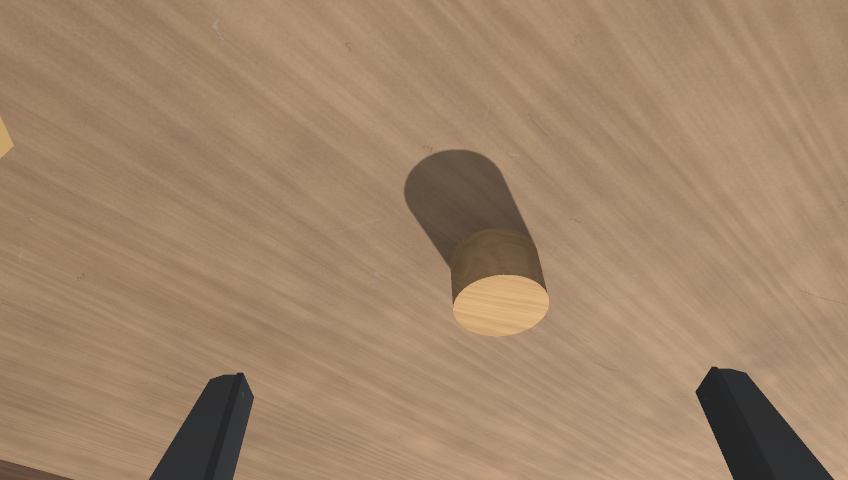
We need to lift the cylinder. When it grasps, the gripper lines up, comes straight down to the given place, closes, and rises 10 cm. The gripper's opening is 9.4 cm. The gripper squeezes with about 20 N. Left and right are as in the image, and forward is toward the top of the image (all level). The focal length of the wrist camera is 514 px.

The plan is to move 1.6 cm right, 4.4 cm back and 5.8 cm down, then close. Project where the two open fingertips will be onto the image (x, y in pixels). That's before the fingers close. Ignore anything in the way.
(363, 304) and (633, 300)

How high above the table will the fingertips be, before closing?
1.9 cm

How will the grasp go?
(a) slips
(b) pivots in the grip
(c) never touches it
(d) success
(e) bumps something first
d
